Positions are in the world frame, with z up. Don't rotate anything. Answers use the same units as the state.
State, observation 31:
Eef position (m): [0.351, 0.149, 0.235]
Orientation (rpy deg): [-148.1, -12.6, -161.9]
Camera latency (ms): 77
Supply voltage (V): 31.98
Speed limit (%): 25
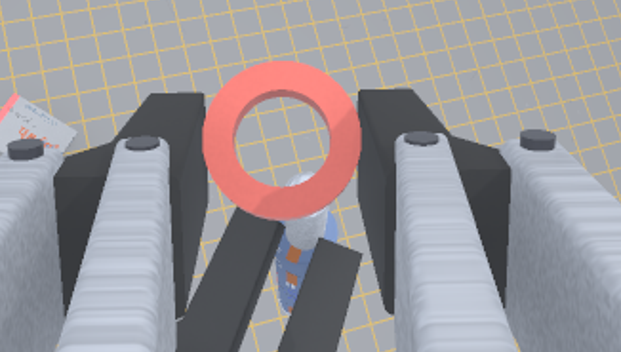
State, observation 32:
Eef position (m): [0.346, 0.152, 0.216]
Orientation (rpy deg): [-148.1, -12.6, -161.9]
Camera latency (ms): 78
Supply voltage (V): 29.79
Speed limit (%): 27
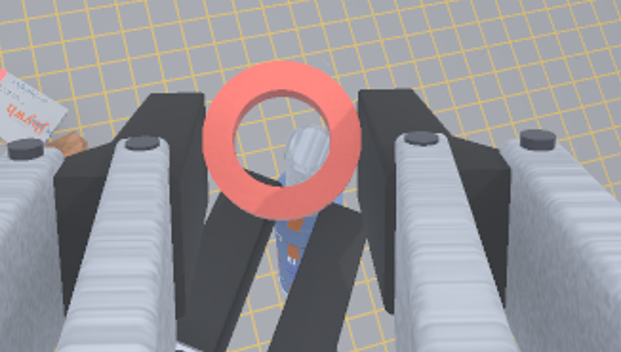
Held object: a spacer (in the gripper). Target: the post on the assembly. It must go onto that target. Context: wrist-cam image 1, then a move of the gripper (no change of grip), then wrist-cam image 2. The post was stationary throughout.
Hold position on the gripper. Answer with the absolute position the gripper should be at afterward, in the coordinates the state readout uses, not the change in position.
[0.346, 0.152, 0.216]
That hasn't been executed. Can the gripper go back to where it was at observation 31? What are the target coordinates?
[0.351, 0.149, 0.235]
